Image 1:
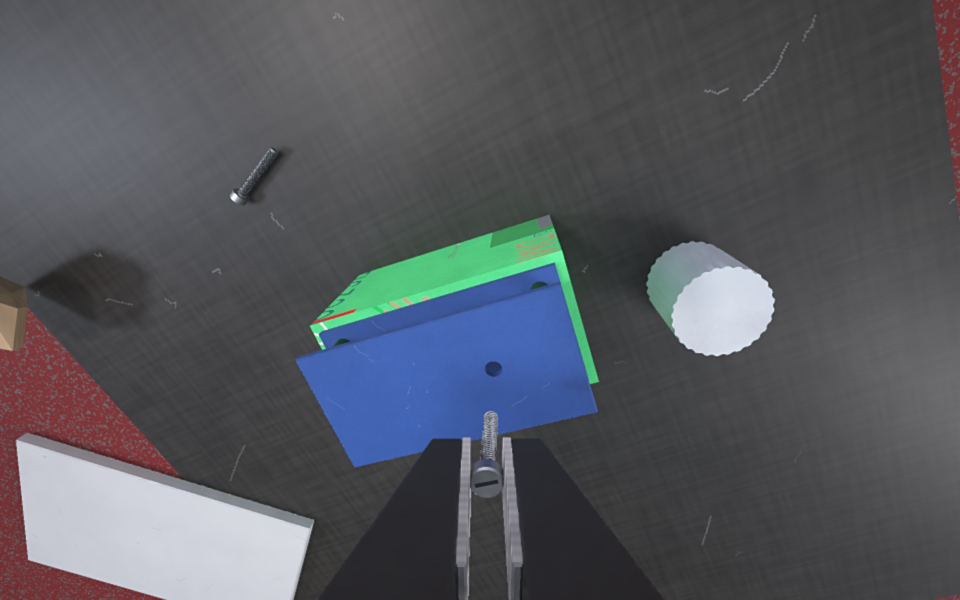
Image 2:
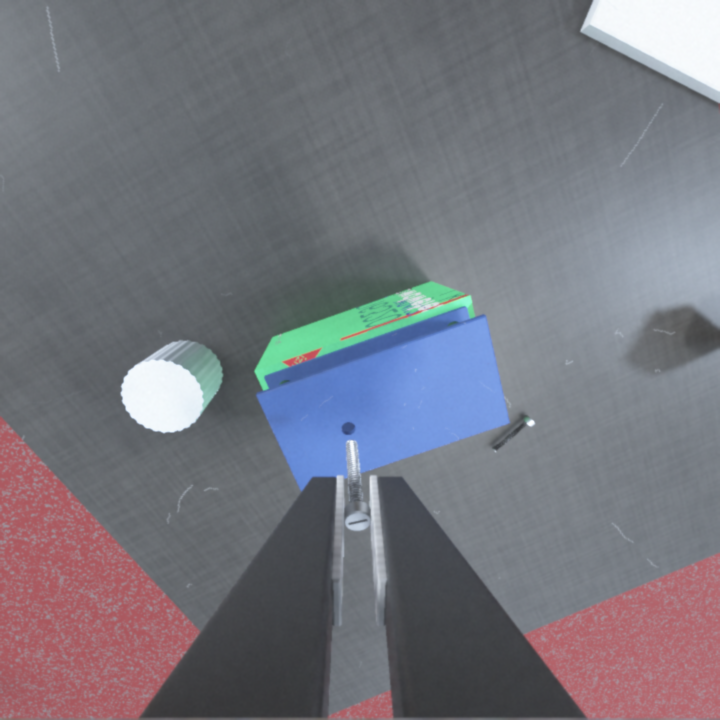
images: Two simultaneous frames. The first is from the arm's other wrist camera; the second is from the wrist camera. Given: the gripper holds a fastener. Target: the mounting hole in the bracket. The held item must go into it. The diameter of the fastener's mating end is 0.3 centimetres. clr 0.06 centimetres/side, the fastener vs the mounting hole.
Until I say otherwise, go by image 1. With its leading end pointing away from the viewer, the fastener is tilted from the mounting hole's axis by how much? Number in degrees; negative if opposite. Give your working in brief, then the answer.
If it were straight, the fastener would be seen about 37° from end-on
It's seen about 27° from end-on
Its back end leans 37 - 27 = 10° toward the viewer, so its leading end points away from the viewer
Final answer: 10
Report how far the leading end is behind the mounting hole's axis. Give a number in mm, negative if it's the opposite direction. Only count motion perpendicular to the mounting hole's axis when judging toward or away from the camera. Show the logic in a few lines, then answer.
Image 1: leading end at [491, 417], mounting hole at [493, 369]
Image 2: leading end at [351, 443], mounting hole at [348, 428]
Let g be the gap along the axis, d the offset away from image 1's camera, and s the offset to the right in image 1
s ≈ 0.3 mm
In image 1 it looks 10.1 mm out along the axis: 0.52 g + 0.86 d = 10.1
In image 2 it looks 3.9 mm out along the axis: 0.48 g - 0.87 d - 0.15 s = 3.9
Solving: g = 14.1 mm, d = 3.2 mm
Final answer: 3.2
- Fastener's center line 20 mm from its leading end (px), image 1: [487, 472]
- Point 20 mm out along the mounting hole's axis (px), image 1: [489, 421]
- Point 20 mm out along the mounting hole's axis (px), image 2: [353, 468]
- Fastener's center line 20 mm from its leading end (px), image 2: [356, 508]
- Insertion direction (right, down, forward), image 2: [-0.07, -0.31, 0.95]
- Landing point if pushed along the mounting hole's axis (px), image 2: [348, 418]
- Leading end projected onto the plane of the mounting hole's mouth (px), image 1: [493, 380]
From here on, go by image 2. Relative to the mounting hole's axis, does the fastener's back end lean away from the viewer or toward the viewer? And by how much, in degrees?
Away, 10 degrees
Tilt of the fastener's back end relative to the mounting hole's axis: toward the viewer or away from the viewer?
Away
